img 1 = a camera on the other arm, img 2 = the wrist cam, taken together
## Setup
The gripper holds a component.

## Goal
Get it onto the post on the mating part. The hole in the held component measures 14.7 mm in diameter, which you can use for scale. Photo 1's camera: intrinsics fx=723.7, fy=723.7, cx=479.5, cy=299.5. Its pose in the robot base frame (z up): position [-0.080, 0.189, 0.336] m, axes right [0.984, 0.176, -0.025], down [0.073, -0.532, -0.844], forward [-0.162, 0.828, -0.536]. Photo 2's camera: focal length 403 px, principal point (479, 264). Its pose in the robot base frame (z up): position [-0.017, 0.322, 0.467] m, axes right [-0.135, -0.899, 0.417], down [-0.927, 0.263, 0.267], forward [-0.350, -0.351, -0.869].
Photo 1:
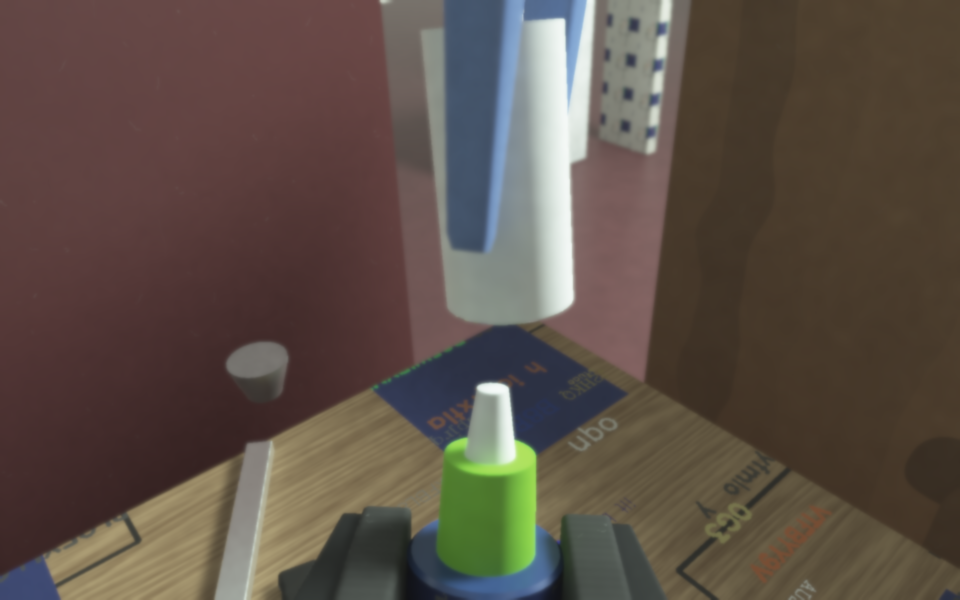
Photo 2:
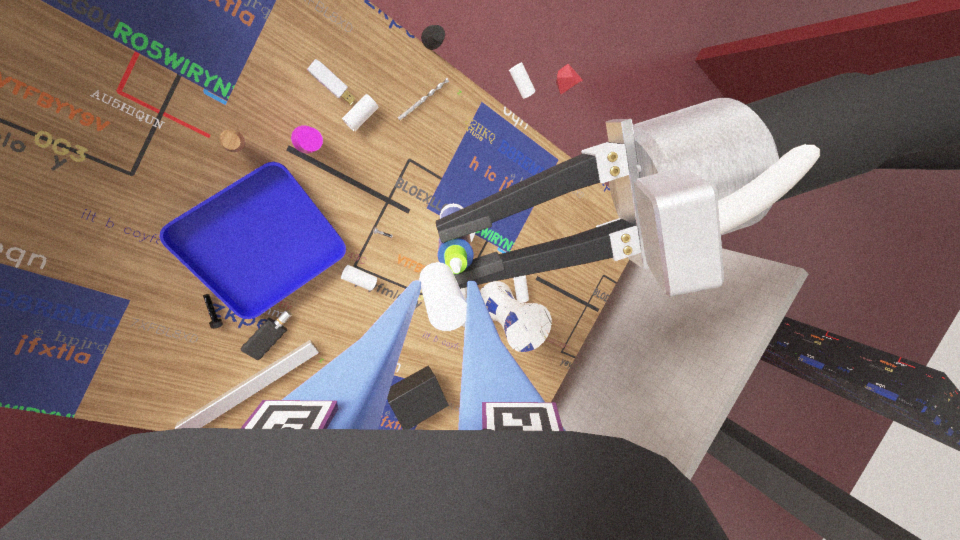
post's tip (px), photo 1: (492, 388)
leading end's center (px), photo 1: (509, 301)
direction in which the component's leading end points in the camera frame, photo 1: [0.07, 0.94, 0.34]
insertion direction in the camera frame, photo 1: [-0.04, 0.98, 0.21]
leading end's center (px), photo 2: (436, 278)
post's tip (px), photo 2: (456, 269)
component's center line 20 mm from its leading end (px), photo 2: (443, 296)
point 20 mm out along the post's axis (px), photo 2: (457, 284)
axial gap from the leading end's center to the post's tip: 0.91 cm
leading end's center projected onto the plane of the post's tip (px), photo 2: (437, 271)
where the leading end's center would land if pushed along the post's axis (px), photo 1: (506, 365)
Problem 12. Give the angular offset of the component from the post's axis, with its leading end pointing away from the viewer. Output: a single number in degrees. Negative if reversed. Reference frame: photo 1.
8
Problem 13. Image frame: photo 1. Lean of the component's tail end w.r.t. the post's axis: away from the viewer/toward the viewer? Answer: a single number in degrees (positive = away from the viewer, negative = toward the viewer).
-8
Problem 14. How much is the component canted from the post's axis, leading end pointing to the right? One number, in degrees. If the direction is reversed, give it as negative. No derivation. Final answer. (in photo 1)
6
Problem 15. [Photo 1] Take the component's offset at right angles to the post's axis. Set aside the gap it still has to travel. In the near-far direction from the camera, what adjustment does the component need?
Move it nearer the camera.
